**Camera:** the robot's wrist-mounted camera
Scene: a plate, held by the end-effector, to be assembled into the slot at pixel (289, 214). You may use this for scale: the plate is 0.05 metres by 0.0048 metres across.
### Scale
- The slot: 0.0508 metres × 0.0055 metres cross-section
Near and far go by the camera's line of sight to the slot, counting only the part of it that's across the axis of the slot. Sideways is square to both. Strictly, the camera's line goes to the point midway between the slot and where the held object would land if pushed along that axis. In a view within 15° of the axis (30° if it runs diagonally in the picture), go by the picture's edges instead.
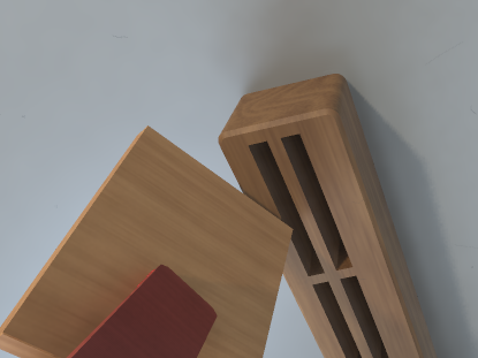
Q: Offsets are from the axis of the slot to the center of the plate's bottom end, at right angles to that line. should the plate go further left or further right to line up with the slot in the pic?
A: further right
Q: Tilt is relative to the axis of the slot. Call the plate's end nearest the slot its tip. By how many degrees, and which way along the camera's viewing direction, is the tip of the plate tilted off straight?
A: 6° toward the camera
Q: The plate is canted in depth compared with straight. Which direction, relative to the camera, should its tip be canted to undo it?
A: Away from the camera
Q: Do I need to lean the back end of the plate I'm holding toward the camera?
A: Yes.
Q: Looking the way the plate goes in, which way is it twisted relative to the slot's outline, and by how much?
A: Counterclockwise, 27°
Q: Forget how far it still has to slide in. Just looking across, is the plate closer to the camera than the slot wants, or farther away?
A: closer
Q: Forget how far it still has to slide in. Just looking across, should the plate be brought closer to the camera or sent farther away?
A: farther away
